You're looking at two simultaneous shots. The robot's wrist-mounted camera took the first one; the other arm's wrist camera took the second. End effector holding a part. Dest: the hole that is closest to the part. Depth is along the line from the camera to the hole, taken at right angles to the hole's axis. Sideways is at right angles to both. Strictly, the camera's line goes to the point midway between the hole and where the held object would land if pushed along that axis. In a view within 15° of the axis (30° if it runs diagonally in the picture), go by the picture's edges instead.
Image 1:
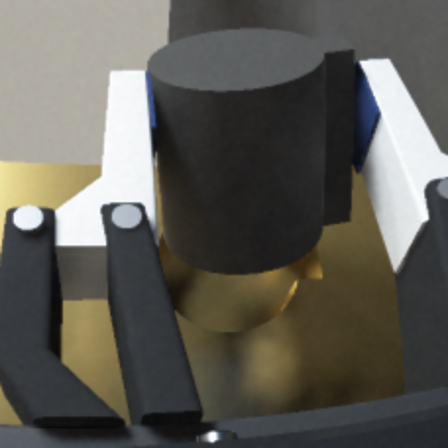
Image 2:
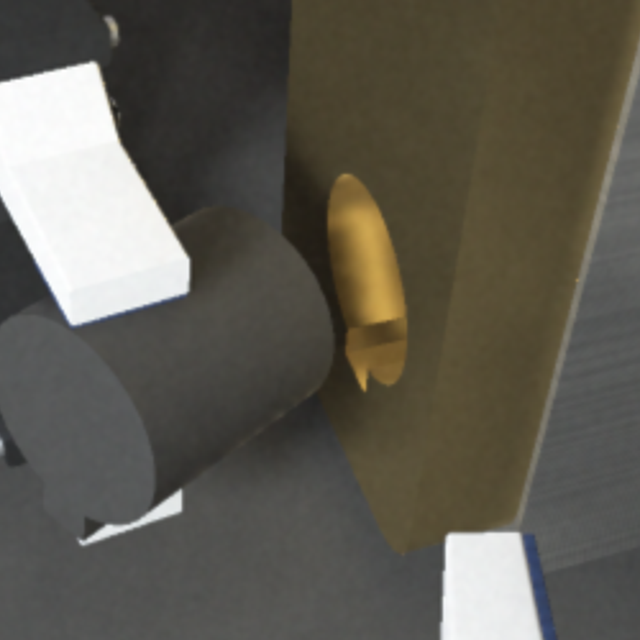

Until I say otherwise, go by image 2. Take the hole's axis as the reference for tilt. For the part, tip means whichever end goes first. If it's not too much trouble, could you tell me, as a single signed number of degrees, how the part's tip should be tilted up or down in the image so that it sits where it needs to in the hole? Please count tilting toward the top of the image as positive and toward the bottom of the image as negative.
-15.8°
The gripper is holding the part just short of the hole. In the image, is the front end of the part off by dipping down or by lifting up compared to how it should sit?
up
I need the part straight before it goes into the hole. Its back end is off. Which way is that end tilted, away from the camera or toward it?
Toward the camera.
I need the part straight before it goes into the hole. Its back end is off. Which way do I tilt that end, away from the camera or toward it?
Away from the camera.
